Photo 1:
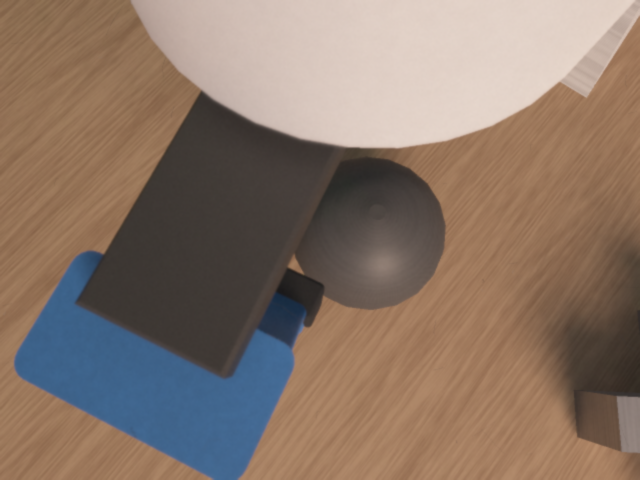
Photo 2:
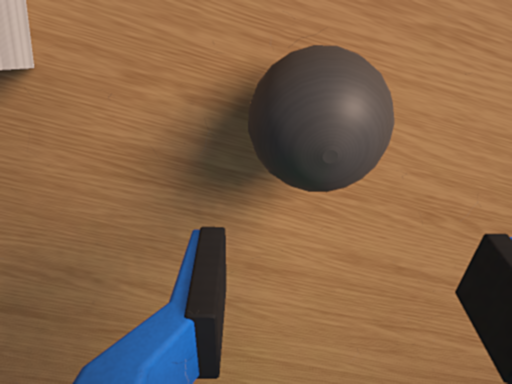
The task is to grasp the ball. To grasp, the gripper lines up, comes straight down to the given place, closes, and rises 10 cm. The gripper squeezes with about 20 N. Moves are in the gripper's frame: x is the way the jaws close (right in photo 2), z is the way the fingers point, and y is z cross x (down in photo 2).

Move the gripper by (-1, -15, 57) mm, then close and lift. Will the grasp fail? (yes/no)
no
